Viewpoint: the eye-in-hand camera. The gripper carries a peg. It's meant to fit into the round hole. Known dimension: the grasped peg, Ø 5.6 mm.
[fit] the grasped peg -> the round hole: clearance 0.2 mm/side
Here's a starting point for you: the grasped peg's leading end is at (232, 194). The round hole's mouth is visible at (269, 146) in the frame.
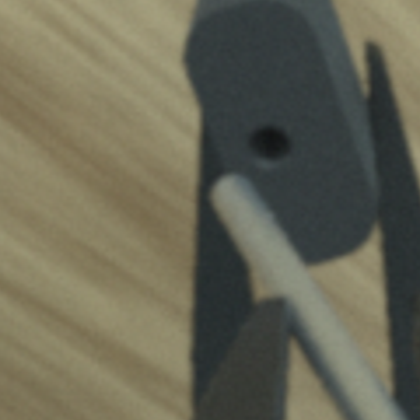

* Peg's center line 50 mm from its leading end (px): (355, 392)
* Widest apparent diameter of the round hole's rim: 40 px
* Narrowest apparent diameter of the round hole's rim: 36 px
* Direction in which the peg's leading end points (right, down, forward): [-0.30, -0.40, 0.87]
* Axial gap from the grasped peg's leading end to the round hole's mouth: 24 mm
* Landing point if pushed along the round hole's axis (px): (242, 125)
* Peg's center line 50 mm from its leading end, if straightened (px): (201, 411)
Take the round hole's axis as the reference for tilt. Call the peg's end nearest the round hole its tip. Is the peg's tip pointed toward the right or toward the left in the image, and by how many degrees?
Toward the left, 18°
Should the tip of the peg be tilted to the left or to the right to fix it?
The tip should be tilted to the right.
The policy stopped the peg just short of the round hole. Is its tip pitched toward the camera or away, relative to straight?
Its tip is pitched away from the camera.
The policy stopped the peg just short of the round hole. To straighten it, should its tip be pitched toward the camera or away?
Its tip should be pitched toward the camera.
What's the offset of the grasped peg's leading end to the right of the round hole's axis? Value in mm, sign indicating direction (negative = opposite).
-5
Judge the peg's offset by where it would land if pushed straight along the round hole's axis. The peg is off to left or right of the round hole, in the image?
Left
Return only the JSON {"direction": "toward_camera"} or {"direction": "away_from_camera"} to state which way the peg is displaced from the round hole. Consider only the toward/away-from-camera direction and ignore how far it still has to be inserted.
{"direction": "toward_camera"}
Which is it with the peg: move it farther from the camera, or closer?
Move it farther from the camera, 3 mm.
